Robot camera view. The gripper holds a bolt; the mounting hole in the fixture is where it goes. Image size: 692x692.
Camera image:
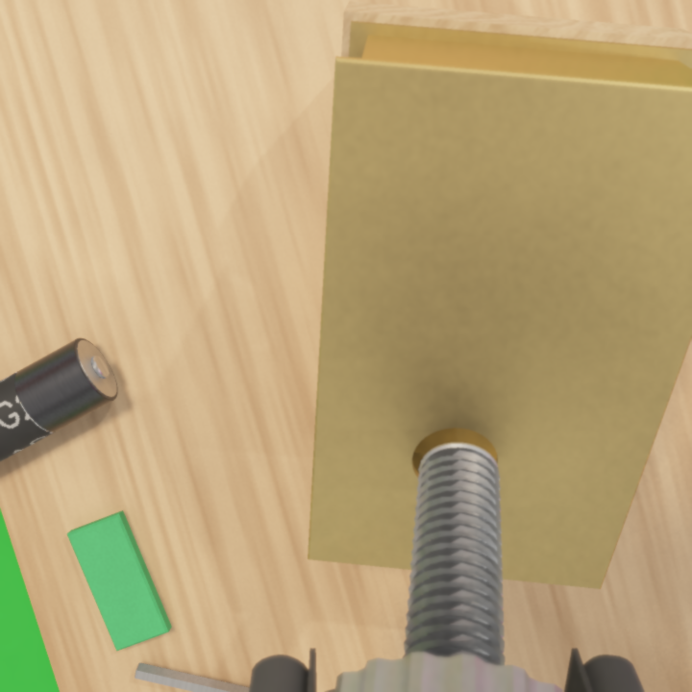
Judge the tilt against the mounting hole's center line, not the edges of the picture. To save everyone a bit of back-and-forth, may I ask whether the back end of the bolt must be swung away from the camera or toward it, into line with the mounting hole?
Toward
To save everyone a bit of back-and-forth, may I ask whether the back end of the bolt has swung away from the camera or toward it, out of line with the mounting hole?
Away
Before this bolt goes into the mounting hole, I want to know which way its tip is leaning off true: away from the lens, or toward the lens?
Toward the lens
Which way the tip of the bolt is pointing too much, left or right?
It points too much to the right.
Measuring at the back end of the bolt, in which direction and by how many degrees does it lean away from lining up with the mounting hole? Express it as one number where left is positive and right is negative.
+5°
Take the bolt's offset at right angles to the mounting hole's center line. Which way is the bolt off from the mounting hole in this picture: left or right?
right
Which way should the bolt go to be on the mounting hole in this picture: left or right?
left
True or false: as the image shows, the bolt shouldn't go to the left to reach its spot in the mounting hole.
False
